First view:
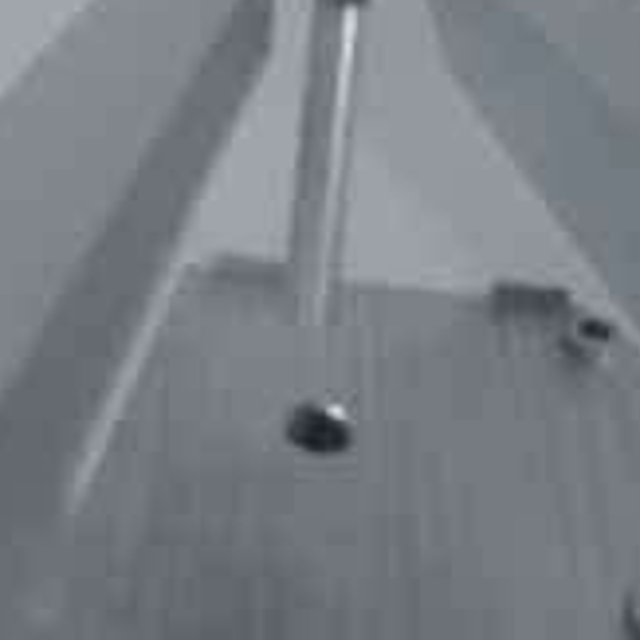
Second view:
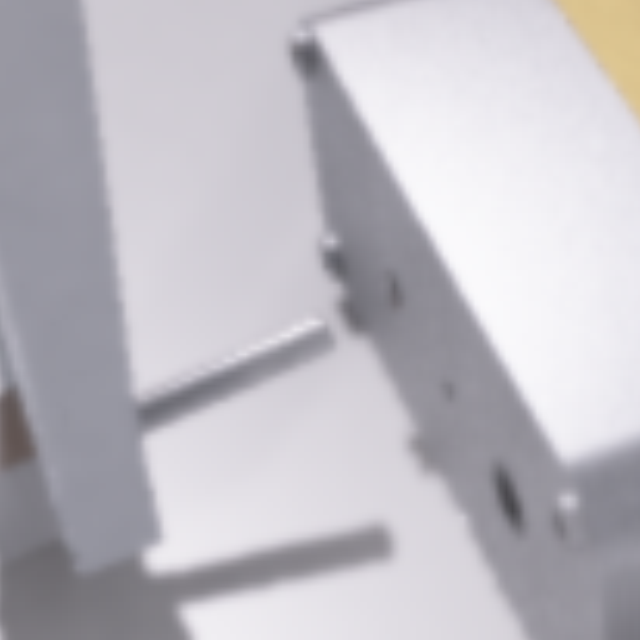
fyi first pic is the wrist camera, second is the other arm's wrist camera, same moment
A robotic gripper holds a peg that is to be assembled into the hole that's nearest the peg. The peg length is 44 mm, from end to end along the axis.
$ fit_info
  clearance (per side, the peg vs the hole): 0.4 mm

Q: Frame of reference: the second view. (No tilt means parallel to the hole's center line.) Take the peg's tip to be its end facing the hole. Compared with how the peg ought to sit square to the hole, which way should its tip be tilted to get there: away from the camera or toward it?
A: Away from the camera
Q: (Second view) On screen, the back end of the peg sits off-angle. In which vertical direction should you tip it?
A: Up
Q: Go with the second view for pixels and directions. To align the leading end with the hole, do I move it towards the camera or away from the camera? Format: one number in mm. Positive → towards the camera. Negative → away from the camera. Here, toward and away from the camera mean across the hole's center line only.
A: -0.4
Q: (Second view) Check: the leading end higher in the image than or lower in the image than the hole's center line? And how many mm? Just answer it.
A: Lower, 2.2 mm
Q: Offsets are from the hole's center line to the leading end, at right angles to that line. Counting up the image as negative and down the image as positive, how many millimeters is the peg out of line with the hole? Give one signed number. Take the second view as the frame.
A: +2.2 mm
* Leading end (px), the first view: [307, 323]
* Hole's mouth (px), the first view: [319, 427]
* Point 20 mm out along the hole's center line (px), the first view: [344, 205]
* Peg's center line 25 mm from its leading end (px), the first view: [339, 16]
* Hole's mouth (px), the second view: [393, 290]
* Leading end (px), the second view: [329, 330]
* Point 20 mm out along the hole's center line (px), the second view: [225, 343]
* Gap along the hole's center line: 8.4 mm
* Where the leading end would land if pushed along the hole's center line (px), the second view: [400, 308]
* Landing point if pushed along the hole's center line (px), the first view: [297, 414]
